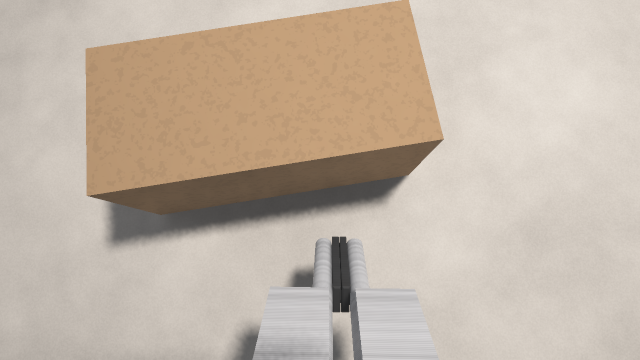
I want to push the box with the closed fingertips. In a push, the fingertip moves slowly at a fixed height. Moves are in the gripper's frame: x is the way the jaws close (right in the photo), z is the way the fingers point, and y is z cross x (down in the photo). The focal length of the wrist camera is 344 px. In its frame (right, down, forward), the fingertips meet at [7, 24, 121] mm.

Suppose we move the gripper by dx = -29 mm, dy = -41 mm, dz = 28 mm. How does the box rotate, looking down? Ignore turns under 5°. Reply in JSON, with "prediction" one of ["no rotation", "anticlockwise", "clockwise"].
{"prediction": "no rotation"}

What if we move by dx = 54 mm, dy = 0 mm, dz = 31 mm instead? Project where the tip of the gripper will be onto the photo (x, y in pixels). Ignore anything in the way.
[461, 208]

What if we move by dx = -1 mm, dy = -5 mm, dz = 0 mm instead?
[337, 234]

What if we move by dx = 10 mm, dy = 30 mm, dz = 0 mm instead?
[363, 314]
